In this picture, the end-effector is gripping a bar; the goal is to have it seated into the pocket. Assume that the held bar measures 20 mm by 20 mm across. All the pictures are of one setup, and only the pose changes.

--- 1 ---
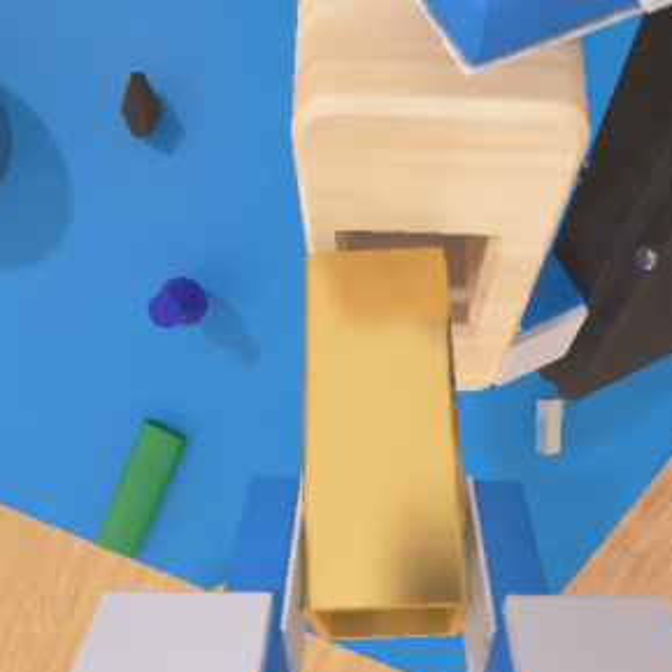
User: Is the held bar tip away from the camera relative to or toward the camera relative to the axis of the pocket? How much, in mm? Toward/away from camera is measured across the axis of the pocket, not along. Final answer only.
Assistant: 2.0 mm toward
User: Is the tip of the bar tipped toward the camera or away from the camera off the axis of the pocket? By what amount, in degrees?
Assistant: 4 deg away
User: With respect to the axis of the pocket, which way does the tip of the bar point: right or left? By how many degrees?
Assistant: 2 deg left
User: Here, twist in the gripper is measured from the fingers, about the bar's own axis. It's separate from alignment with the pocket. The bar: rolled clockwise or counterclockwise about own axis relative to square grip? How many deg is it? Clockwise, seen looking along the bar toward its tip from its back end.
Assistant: 3 deg counterclockwise
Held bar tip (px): (378, 301)
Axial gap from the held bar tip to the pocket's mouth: 3.6 mm

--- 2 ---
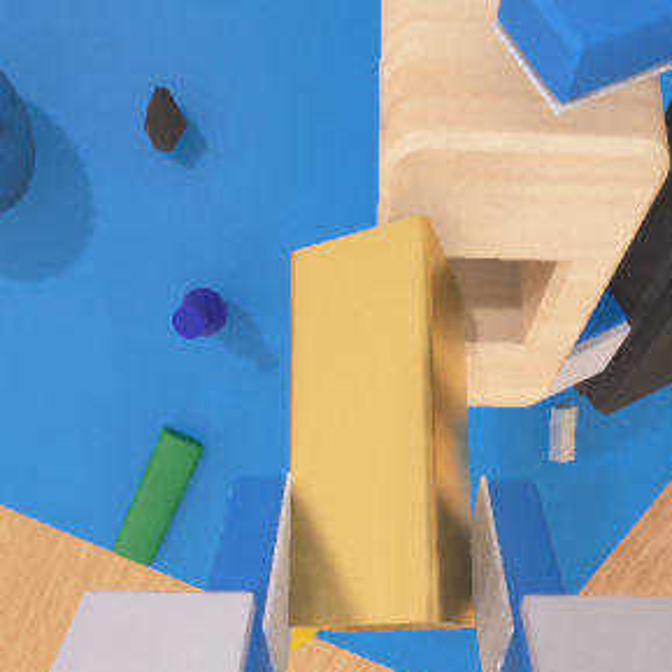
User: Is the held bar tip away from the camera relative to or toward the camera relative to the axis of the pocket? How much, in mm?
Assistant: 11.3 mm toward
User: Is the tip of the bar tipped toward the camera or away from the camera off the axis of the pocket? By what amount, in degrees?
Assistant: 6 deg toward
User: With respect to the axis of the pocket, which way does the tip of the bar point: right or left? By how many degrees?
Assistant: 1 deg left
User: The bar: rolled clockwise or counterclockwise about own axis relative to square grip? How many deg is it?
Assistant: 23 deg counterclockwise
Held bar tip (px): (381, 278)
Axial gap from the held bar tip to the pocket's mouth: 1.9 mm

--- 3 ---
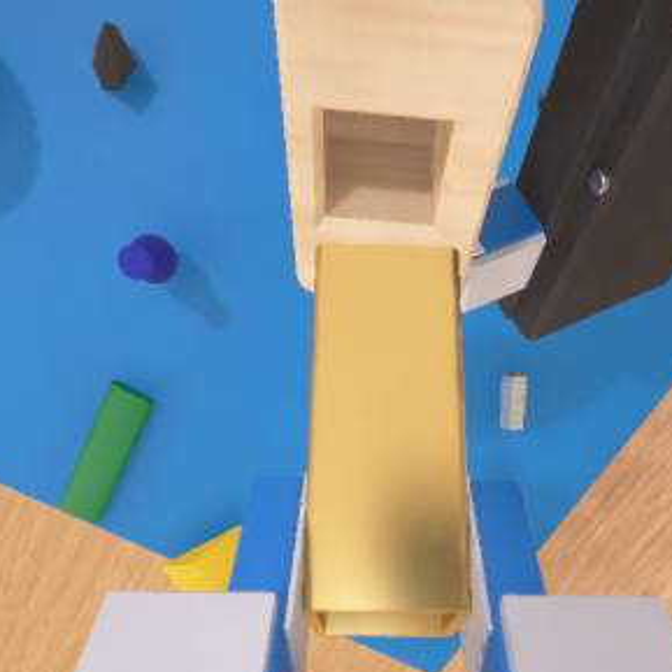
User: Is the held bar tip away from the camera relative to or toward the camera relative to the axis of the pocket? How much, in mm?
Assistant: 4.9 mm toward
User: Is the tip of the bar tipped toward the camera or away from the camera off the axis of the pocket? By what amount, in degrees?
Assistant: 2 deg away
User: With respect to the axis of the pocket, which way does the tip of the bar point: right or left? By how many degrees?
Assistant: 0 deg
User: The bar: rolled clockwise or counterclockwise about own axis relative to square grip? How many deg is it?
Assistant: 0 deg
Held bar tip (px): (386, 296)
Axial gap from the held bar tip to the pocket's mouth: 26.6 mm

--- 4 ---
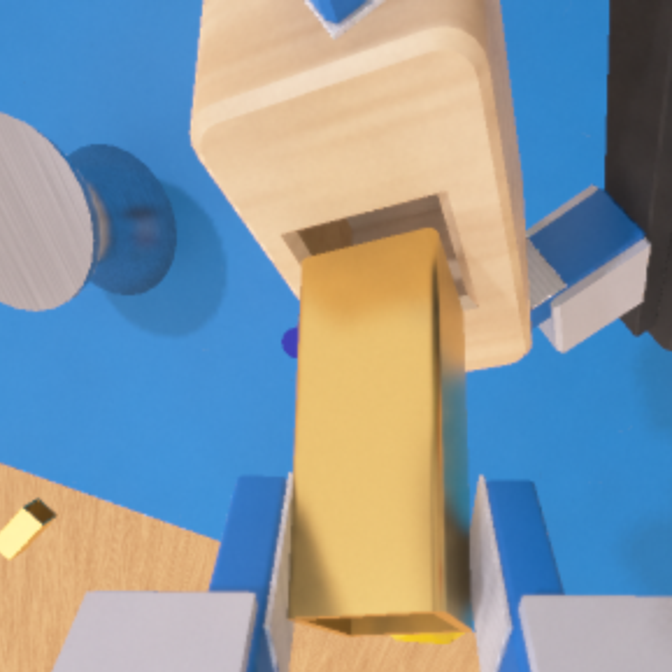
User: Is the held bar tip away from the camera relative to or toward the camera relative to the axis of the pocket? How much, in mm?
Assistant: 0.0 mm
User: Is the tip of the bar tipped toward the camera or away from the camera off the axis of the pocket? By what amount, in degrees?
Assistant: 0 deg
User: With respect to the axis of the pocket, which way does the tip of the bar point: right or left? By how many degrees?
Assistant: 0 deg
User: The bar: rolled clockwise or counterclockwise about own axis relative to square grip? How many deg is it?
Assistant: 20 deg counterclockwise
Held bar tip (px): (387, 291)
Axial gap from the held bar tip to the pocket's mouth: 3.0 mm

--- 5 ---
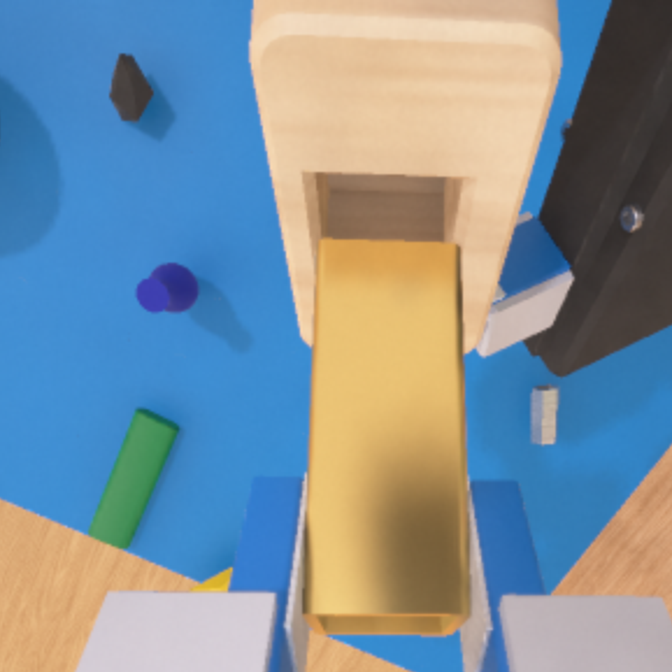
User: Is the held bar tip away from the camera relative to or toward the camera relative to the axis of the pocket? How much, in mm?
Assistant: 0.0 mm
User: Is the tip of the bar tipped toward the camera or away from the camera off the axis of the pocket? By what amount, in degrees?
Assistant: 0 deg
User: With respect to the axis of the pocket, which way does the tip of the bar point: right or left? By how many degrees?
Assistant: 0 deg
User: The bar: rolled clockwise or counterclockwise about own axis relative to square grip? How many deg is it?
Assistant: 0 deg
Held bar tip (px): (387, 291)
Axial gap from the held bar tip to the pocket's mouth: 8.8 mm

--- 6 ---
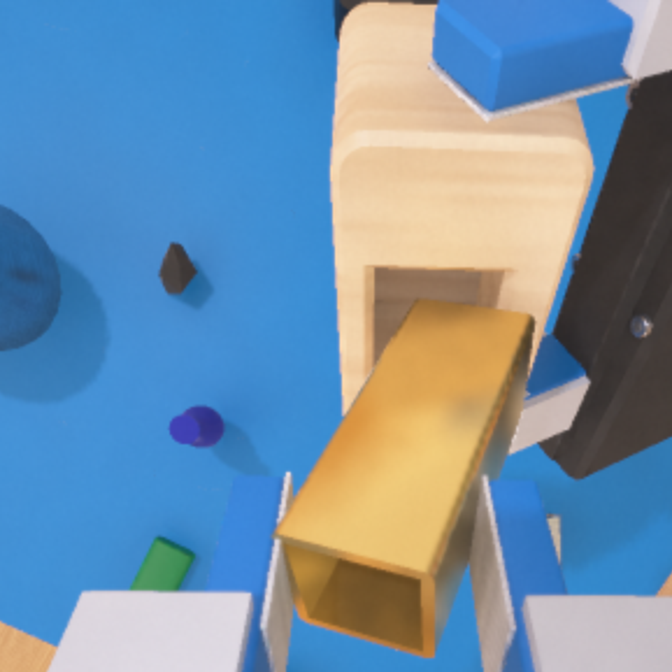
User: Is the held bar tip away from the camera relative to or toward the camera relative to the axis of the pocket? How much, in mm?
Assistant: 2.6 mm away
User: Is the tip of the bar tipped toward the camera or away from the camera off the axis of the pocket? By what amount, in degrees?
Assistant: 10 deg away
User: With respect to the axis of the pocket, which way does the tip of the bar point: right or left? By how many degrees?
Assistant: 19 deg right
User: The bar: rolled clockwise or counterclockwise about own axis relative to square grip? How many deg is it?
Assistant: 6 deg counterclockwise
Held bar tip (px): (470, 361)
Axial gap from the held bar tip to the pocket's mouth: 5.4 mm

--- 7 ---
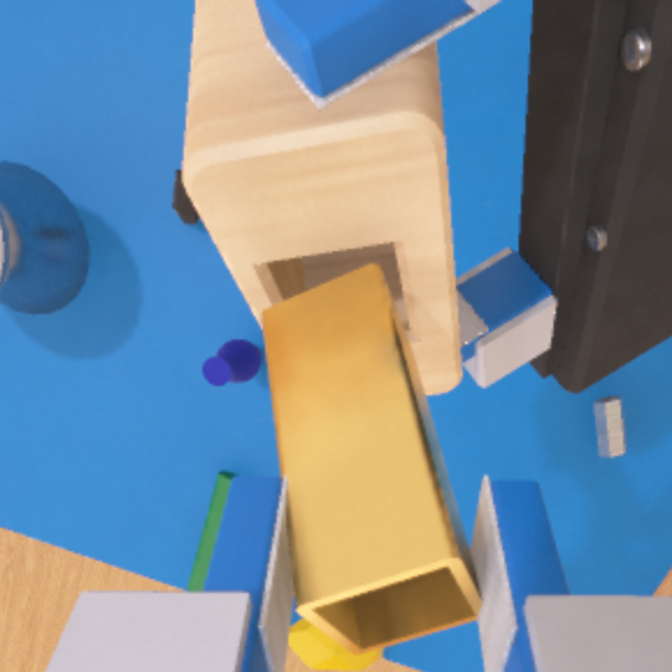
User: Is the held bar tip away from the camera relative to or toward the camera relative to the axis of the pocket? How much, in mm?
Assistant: 2.1 mm toward
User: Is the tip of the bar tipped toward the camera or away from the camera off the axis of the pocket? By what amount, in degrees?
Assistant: 12 deg away
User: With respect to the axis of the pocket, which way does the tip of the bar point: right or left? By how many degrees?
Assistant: 8 deg left
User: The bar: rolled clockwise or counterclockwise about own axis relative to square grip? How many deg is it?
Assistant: 20 deg counterclockwise
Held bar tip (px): (341, 335)
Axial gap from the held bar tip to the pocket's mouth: 7.5 mm

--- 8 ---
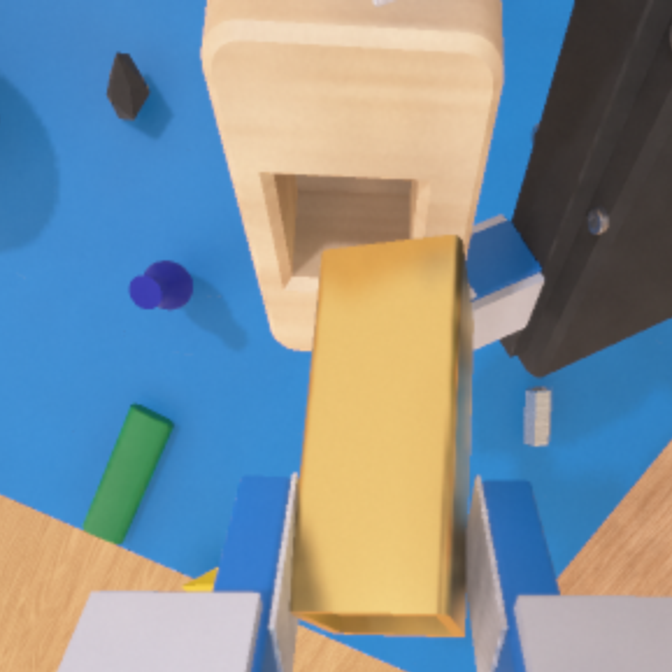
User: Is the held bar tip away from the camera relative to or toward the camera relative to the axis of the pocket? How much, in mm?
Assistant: 2.2 mm toward
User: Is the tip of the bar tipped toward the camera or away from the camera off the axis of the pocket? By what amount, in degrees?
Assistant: 0 deg
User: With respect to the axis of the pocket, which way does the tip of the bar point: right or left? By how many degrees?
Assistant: 2 deg right
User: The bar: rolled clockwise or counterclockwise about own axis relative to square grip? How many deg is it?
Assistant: 15 deg counterclockwise
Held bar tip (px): (402, 292)
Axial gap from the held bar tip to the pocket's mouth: 10.4 mm
